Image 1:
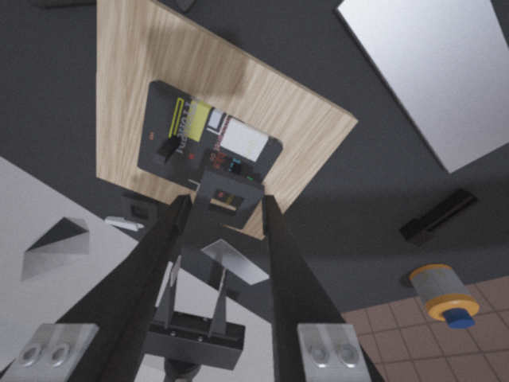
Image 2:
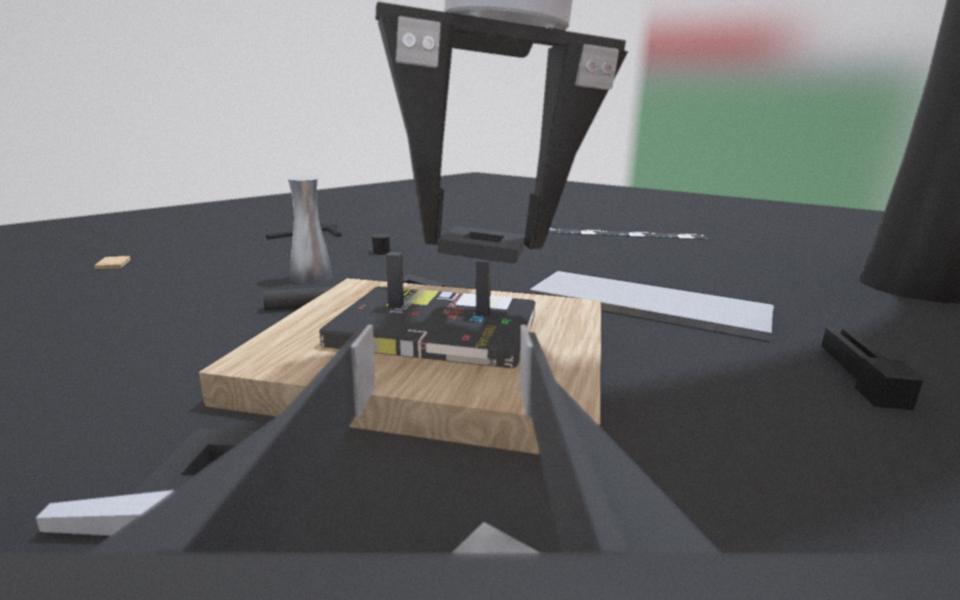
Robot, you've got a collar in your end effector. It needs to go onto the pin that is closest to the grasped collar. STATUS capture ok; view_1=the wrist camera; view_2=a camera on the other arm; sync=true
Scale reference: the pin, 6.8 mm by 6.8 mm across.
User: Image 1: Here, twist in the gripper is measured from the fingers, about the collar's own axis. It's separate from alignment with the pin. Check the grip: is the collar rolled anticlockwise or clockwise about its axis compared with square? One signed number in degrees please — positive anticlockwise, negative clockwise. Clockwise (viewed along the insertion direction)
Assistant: -24.3

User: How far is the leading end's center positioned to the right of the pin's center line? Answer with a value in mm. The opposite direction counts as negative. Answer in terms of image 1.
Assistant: -0.6

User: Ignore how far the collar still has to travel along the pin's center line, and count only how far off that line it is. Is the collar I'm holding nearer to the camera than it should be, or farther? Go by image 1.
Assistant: It's farther than it should be.

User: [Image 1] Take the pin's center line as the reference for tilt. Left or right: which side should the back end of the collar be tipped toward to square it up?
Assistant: Left

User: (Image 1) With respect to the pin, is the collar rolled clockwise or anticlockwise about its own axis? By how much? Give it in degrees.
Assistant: Anticlockwise, 1.4°
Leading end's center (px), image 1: (226, 196)
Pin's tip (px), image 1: (230, 189)
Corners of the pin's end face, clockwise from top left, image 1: (227, 184), (236, 188), (232, 194), (223, 191)
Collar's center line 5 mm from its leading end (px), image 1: (226, 201)
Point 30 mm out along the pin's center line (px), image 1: (221, 221)
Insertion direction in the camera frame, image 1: [0.08, -0.61, 0.79]
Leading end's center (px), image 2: (482, 250)
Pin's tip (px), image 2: (484, 260)
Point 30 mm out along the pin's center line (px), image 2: (485, 201)
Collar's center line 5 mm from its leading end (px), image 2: (483, 240)
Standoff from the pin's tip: 5.8 mm
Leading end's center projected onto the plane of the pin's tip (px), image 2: (482, 261)
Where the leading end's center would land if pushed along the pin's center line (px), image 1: (228, 191)
